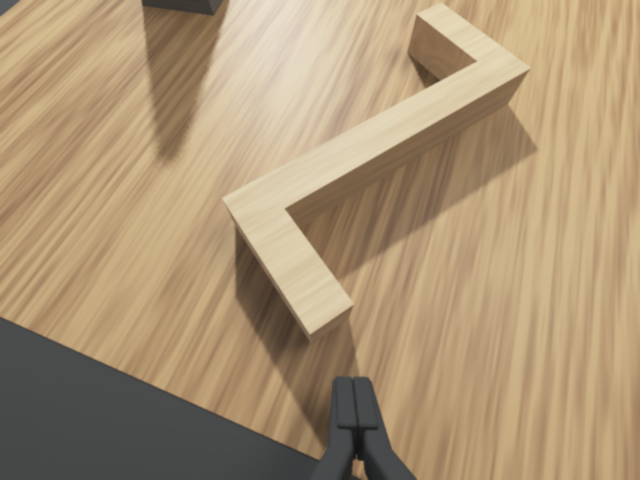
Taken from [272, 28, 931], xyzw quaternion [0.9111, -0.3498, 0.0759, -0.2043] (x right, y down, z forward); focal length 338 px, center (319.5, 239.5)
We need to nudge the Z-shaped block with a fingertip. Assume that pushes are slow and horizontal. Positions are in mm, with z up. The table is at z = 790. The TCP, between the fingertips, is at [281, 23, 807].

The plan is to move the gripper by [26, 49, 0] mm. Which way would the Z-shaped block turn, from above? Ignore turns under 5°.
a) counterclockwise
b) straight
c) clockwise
c

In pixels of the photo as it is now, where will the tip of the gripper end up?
[313, 246]

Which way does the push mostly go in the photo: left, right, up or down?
up

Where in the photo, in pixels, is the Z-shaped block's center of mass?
[387, 143]
